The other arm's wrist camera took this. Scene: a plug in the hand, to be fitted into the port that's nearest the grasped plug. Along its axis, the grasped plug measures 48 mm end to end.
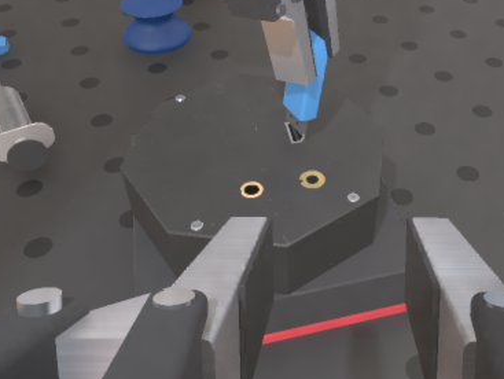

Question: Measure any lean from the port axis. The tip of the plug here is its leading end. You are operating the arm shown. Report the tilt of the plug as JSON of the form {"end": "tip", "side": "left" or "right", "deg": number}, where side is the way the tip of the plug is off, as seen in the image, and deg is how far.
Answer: {"end": "tip", "side": "left", "deg": 8}

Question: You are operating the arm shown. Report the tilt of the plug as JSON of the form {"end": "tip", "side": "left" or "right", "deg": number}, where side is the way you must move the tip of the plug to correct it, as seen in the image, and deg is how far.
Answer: {"end": "tip", "side": "right", "deg": 8}

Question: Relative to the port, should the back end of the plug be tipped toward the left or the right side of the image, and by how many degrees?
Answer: Toward the left side, 8 degrees

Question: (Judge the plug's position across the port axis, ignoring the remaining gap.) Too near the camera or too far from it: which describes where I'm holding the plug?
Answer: Too near the camera.

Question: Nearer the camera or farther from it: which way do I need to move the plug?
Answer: Farther from it.

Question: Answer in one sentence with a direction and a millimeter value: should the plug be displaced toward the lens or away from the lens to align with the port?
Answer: It should be displaced 5.7 mm away from the lens.

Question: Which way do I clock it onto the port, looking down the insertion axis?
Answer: Clockwise

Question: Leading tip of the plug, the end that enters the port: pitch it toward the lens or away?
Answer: Away
